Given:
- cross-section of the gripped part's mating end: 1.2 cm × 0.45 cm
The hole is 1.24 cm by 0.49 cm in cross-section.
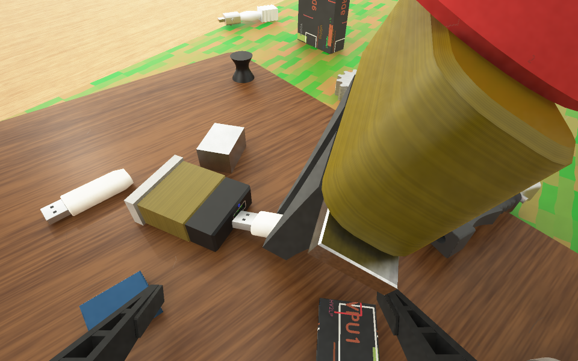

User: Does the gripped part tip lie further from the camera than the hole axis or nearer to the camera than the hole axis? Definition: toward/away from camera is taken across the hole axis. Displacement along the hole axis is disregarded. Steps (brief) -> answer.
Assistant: Tip at (236, 218), hole at (239, 211)
Gap along the axis ≈ 2.1 mm
Pushed straight in, it lands at (233, 217)
Its miss has a component of 3.3 px nearer to the camera
Scale that way ≈ 0.69 px/mm
Offset = 3.3 / 0.69 = 4.8 mm
Answer: Nearer
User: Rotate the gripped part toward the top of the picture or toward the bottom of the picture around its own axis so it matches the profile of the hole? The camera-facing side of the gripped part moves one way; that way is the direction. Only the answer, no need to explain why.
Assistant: Down
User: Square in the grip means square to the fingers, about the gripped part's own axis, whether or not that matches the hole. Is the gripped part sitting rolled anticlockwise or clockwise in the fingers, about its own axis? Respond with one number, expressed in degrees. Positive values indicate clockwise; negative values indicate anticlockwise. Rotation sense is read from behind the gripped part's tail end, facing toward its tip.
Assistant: 18
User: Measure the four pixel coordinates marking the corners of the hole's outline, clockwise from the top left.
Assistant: (244, 201), (245, 206), (234, 221), (233, 216)
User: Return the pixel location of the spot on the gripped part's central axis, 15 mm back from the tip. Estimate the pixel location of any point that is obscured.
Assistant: (261, 223)
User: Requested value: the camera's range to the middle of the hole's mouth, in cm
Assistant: 19.0 cm
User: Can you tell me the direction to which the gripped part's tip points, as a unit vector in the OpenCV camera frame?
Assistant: [-0.96, -0.14, 0.26]
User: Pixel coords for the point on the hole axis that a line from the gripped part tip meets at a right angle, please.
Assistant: (242, 212)
